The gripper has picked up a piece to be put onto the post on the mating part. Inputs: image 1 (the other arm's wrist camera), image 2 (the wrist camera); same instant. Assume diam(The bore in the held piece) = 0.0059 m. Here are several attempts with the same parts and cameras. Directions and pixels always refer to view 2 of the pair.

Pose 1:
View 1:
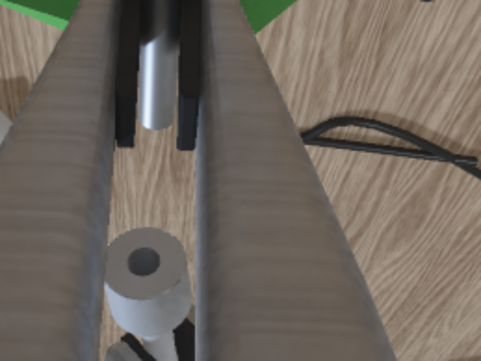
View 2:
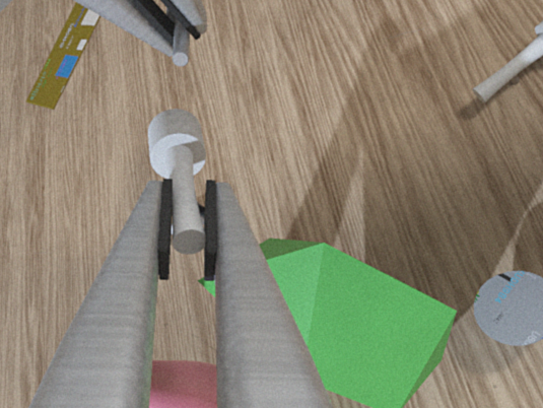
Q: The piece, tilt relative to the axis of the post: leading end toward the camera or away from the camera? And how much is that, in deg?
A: away, 3.5°

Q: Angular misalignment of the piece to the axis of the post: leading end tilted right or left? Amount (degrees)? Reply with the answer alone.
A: left, 6.2°

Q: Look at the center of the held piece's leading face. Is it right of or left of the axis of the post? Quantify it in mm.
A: left, 0.6 mm

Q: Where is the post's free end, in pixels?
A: (180,59)

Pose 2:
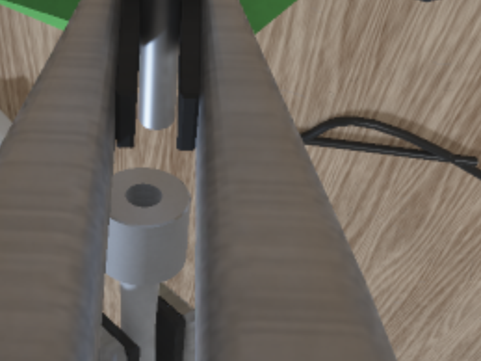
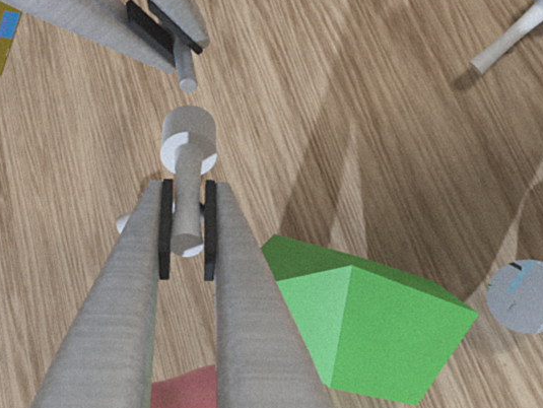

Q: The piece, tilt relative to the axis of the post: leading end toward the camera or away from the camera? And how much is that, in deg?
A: away, 9.8°

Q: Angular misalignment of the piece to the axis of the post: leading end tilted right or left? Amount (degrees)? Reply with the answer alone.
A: right, 6.7°

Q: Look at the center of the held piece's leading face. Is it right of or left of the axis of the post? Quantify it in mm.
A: left, 1.9 mm

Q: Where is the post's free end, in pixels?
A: (188,86)

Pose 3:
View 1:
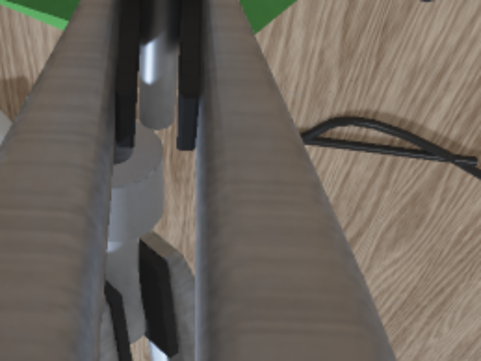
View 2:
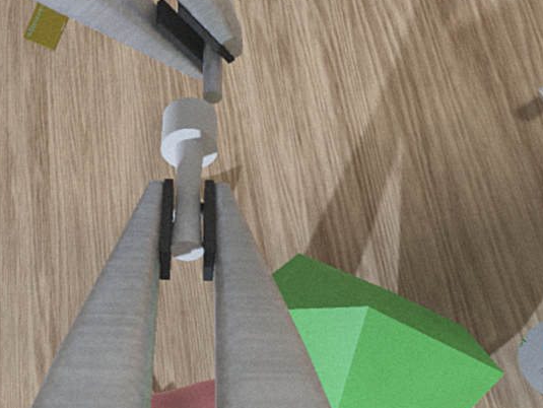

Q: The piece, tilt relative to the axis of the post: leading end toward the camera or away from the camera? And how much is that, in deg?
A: away, 3.8°

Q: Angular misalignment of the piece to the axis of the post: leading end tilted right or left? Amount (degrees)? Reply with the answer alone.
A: left, 0.1°

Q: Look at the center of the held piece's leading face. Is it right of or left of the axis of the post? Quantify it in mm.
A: left, 6.1 mm

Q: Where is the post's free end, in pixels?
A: (212,97)

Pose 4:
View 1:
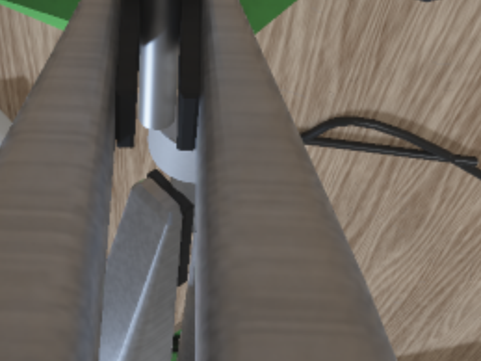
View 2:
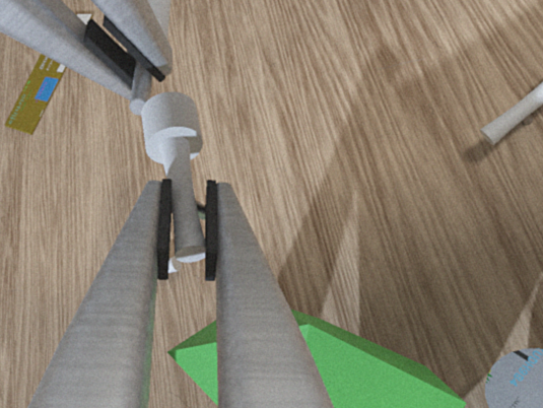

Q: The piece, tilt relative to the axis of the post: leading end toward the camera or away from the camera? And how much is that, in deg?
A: toward, 11.8°

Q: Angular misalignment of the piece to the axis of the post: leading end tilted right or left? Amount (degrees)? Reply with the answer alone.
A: left, 10.4°

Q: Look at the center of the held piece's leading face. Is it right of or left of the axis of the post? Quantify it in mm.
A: right, 8.2 mm

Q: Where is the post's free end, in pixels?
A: (139,107)
